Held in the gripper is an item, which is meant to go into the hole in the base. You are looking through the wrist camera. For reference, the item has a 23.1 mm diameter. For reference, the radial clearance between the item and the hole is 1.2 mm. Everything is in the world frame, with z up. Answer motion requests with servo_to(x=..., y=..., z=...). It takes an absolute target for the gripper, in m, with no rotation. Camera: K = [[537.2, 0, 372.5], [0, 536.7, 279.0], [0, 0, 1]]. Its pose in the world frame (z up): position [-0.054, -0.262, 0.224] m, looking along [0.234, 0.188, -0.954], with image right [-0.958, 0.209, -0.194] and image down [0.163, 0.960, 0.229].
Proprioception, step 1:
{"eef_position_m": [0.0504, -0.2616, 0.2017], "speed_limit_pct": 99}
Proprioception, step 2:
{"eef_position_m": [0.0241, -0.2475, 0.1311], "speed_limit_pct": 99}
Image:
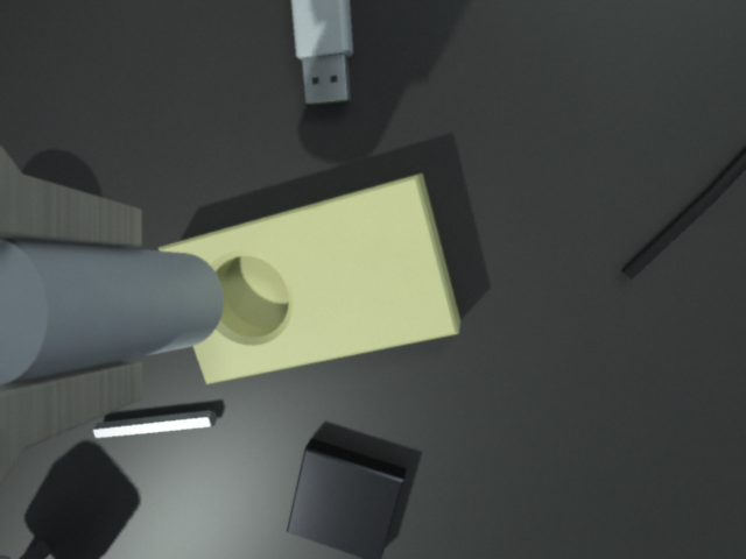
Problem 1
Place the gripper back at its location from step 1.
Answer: servo_to(x=0.0504, y=-0.2616, z=0.2017)
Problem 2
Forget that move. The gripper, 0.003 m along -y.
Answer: servo_to(x=0.0241, y=-0.2505, z=0.1311)
